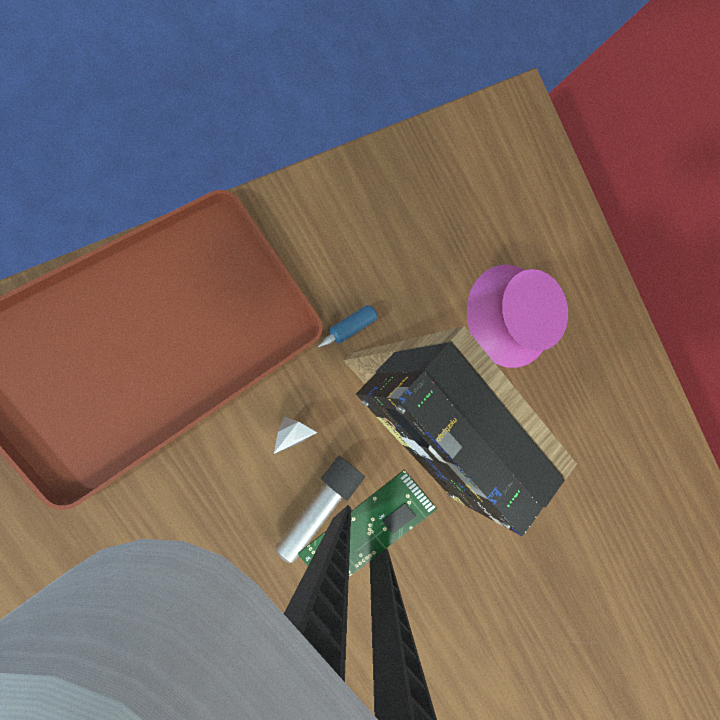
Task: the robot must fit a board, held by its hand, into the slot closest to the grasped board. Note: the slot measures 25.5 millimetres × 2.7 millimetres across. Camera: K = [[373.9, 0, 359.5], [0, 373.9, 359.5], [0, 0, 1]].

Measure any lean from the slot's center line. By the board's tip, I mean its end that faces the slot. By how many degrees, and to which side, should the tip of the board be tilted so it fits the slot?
12° to the left

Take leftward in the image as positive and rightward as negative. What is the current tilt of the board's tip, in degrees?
-12°

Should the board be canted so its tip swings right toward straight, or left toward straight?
Left

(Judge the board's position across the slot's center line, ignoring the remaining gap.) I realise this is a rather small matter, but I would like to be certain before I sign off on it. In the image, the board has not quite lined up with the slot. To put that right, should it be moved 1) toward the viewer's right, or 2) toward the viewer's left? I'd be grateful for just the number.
2

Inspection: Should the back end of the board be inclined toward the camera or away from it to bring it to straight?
The back end should be inclined 18° toward the camera.

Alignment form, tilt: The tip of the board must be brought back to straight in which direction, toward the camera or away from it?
The tip must be brought back 18° away from the camera.

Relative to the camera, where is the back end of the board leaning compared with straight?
Away from the camera
